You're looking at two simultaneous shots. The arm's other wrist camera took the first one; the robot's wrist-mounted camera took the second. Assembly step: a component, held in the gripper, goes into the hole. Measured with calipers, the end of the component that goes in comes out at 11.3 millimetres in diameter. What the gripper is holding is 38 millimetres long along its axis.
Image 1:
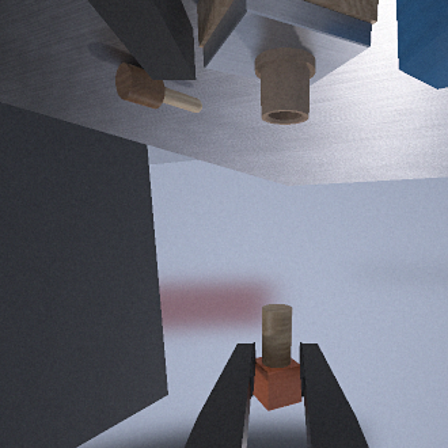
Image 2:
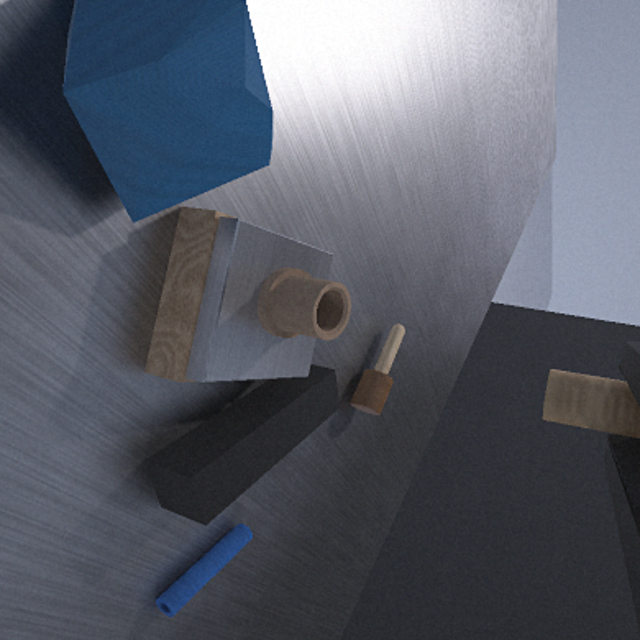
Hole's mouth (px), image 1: [285, 117]
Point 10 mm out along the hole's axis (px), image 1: [284, 148]
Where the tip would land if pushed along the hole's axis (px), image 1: [276, 104]
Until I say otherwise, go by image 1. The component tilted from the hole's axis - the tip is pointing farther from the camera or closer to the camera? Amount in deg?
4.8° closer
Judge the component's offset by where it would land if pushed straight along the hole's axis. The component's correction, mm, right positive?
2.8 mm
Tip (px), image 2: [547, 394]
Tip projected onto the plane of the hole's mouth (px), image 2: [301, 339]
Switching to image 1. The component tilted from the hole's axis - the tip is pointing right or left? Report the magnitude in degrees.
0.6° right
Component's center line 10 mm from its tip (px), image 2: [592, 402]
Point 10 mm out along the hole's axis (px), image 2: [362, 316]
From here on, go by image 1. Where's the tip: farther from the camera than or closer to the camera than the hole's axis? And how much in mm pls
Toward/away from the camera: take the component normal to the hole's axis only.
14.0 mm closer
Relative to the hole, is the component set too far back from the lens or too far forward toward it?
Too far forward toward the lens, 14.0 mm.
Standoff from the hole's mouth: 67.3 mm
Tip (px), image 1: [277, 307]
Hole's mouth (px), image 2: [333, 311]
